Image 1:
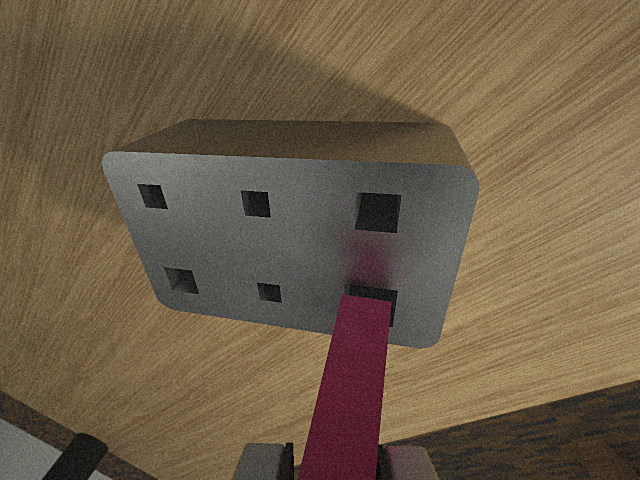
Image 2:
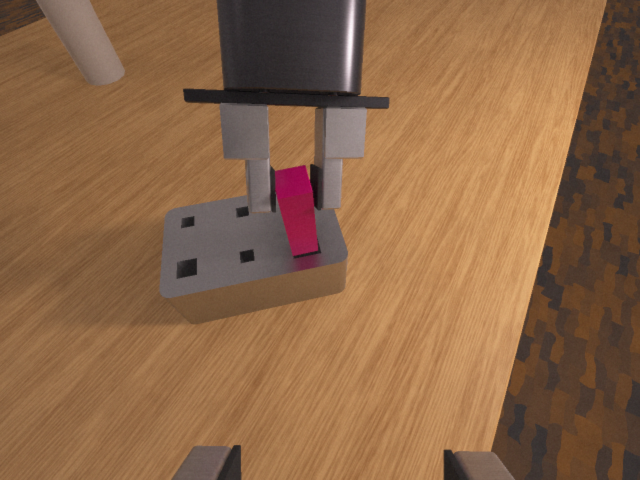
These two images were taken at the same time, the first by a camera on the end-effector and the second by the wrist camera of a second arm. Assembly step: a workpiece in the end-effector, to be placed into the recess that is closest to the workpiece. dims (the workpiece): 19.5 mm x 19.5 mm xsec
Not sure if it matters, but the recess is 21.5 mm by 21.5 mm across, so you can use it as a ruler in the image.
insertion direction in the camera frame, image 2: [0.03, 0.57, 0.82]
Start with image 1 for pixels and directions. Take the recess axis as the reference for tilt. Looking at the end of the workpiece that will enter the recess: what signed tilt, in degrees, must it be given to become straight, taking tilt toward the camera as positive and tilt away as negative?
-8°
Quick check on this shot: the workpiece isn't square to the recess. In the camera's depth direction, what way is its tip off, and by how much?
Toward the camera, 8°
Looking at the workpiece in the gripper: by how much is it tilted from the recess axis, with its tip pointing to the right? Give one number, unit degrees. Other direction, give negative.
2
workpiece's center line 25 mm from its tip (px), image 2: [300, 226]
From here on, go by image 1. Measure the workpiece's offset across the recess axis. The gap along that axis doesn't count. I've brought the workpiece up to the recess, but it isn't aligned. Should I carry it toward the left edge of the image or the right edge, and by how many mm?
The right edge, 1.3 mm
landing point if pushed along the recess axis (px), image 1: [366, 305]
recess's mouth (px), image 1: [369, 306]
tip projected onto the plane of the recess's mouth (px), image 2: [303, 244]
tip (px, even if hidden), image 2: [303, 242]
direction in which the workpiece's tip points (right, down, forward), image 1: [0.25, -0.64, 0.72]
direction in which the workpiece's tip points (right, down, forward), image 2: [0.03, 0.45, 0.89]
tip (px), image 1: [365, 312]
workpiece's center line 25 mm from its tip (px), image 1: [356, 368]
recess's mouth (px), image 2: [304, 244]
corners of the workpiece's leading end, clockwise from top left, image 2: [288, 234], [312, 229], [317, 250], [293, 255]
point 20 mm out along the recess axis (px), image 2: [303, 229]
